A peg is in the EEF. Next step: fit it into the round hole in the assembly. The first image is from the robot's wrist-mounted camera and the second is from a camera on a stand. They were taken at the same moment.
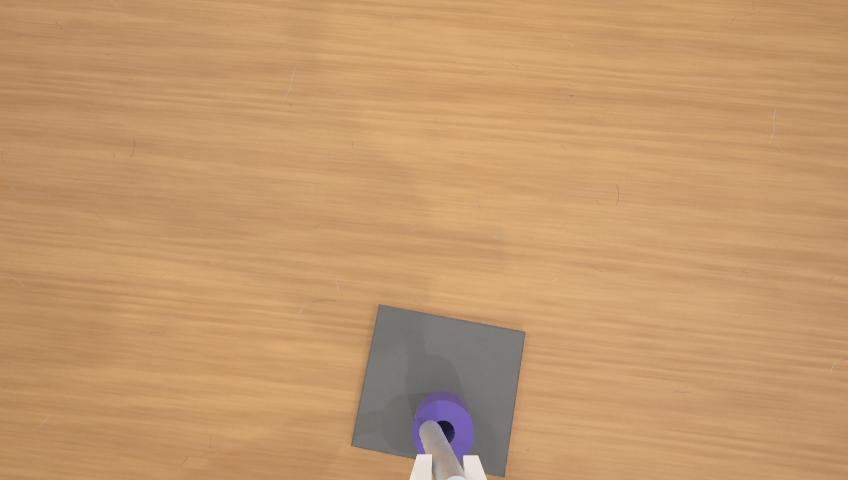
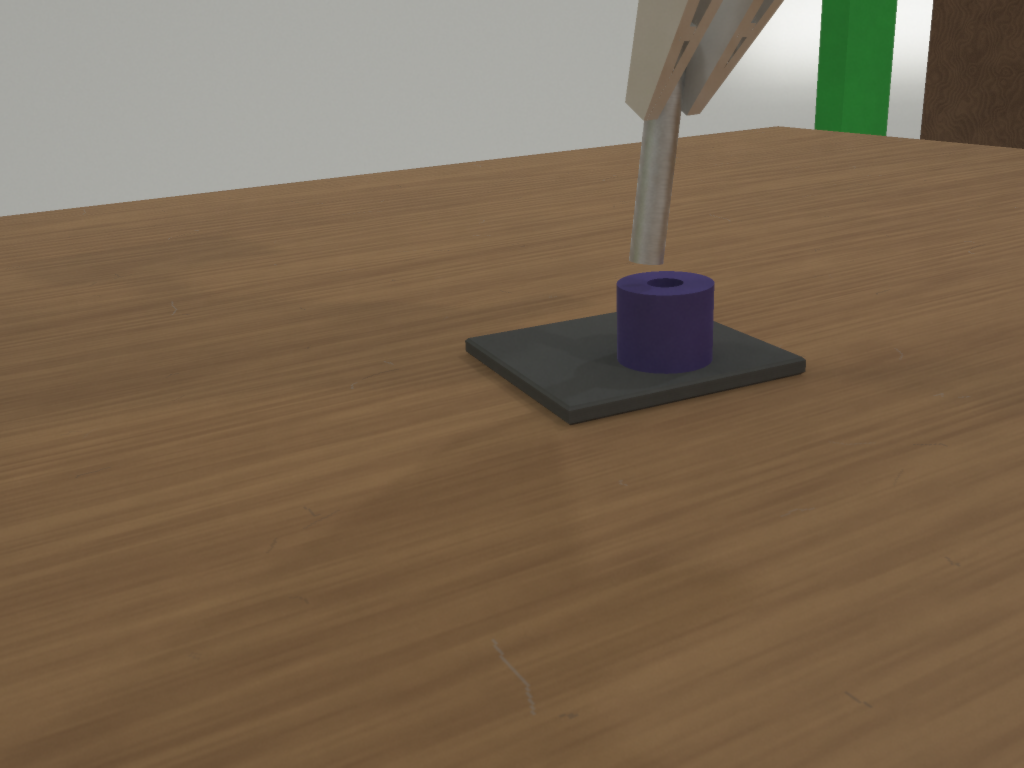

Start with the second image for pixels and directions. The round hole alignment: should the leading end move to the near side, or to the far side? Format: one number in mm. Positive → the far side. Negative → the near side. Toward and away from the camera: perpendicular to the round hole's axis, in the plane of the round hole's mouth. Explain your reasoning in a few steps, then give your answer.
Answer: The second image: leading end at (646, 261), round hole at (665, 282)
The first image: leading end at (430, 432), round hole at (443, 432)
Let g be the gap along the axis, d the offset away from the second image's camera, and s the offset to the right in the second image
s ≈ -4.0 mm
In the second image it looks 4.3 mm out along the axis: 0.97 g + 0.25 d = 4.3
In the first image it looks -4.0 mm across the axis (right is positive): 0.73 d + 0.68 s = -4.0
Solving: g = 4.9 mm, d = -1.8 mm
So: 1.8
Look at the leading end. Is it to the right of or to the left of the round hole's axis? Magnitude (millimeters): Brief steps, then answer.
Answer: Leading end at (646, 261), round hole at (665, 282)
Gap along the axis ≈ 4.9 mm
Pushed straight in, it lands at (645, 285)
Its miss has a component of 19.2 px left
Scale that way ≈ 4.85 px/mm
Offset = 19.2 / 4.85 = 4.0 mm
So: 4.0 mm left
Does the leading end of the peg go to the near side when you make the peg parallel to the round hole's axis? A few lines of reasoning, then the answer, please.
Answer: Leading end at (646, 261)
30 mm back along its center line: (663, 111)
If it were straight, that would be at (646, 111)
The difference has a component of 1.0 px to the far side
At about 0.46 px/mm, that's 1.0 / 0.46 = 2.2 mm
Its rear end leans asin(2.2 / 30) = 4° that way, so its leading end points to the near side
So: no
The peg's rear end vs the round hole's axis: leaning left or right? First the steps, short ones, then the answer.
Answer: Leading end at (646, 261)
30 mm back along its center line: (663, 111)
If it were straight, that would be at (646, 111)
The difference has a component of 16.7 px right
At about 5.14 px/mm, that's 16.7 / 5.14 = 3.2 mm
Its rear end leans asin(3.2 / 30) = 6° that way, so its leading end points left
So: right
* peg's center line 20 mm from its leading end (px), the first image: (439, 453)
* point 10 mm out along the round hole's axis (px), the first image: (443, 441)
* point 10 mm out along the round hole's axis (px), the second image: (665, 235)
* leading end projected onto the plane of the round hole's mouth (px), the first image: (430, 428)
